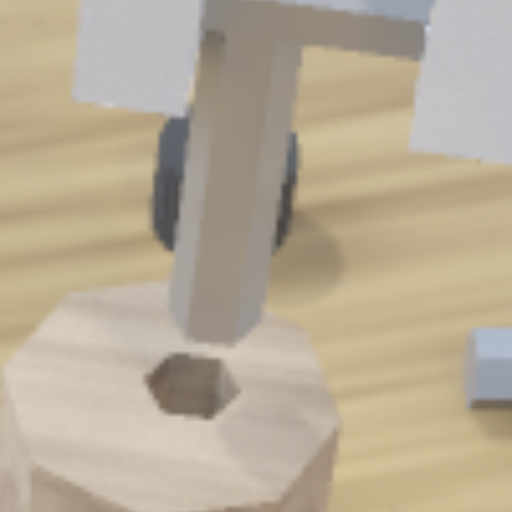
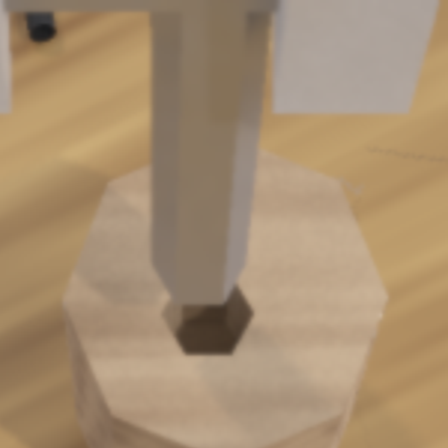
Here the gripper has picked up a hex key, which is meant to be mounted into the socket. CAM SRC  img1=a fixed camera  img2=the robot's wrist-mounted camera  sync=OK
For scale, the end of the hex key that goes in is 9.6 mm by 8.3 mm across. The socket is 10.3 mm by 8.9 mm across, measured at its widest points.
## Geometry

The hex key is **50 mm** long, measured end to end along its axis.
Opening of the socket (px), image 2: (207, 313)
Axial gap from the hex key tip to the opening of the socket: 10 mm
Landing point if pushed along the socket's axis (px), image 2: (195, 314)
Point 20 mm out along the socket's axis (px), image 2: (215, 216)
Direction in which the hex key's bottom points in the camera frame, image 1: [-0.01, 0.60, 0.80]
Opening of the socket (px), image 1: (192, 385)
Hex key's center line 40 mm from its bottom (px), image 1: (254, 26)

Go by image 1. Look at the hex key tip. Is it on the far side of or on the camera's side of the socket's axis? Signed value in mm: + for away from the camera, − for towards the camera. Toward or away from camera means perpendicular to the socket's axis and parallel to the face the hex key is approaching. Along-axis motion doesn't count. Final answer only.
0
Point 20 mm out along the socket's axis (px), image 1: (210, 245)
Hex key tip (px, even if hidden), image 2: (198, 267)
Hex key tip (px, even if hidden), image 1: (214, 317)

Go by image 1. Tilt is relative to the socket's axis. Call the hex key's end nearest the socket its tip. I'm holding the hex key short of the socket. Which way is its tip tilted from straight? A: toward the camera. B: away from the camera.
B

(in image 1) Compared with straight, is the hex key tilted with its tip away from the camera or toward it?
It's tilted with its tip away from the camera.

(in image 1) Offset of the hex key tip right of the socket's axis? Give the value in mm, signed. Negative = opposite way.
+1
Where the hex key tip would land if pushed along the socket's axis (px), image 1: (204, 387)
